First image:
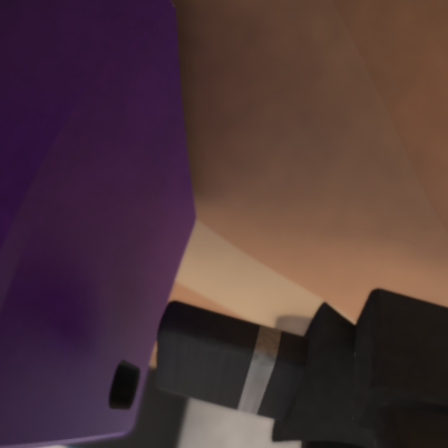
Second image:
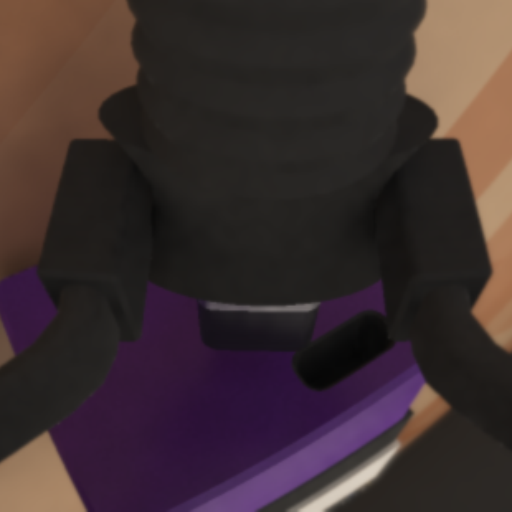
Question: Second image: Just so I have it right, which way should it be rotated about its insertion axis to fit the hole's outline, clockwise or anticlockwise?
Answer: Anticlockwise

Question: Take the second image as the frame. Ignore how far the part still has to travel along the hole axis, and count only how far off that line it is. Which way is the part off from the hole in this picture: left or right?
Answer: left

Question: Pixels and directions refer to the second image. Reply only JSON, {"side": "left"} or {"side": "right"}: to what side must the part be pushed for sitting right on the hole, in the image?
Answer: {"side": "right"}

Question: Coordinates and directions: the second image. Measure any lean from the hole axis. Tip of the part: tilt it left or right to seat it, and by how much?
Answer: Right by 2°

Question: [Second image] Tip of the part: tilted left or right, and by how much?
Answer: Left by 2°

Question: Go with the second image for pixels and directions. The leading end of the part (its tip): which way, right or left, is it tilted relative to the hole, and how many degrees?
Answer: Left, 2°
